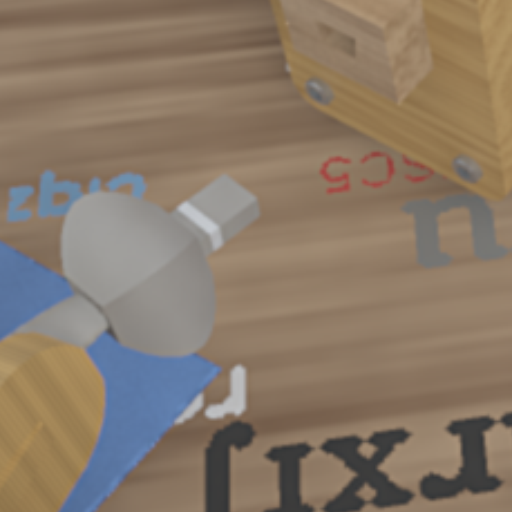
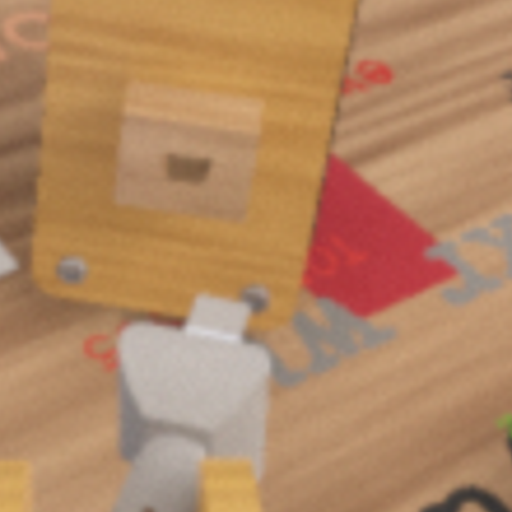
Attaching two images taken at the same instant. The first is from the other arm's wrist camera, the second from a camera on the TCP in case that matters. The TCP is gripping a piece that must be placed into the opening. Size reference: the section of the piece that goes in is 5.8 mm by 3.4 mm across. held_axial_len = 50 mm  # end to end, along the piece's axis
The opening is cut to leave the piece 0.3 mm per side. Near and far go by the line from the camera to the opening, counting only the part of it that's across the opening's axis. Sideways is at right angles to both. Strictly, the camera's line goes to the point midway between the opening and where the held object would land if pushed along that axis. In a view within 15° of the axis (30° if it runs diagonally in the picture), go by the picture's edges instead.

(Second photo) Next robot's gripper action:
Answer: Tilt the piece's tail end 9.3° right, pivoting on its leading end. Roll it 5.3° clockwise, as seen from its tail end. Shift the piece 6.2 mm left. Then slide it straight in.
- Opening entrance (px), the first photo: (336, 39)
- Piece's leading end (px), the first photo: (244, 195)
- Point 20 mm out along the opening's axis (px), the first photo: (221, 152)
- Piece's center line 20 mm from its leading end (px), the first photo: (93, 309)
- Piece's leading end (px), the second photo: (224, 311)
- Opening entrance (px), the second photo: (185, 169)
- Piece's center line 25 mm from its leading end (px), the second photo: (163, 487)
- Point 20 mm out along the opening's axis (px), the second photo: (168, 282)
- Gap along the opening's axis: 23.2 mm
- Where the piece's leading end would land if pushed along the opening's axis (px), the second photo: (236, 176)
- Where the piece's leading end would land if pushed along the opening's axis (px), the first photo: (378, 60)
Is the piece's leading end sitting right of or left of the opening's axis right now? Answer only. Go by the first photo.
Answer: Right
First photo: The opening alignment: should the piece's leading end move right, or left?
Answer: Left
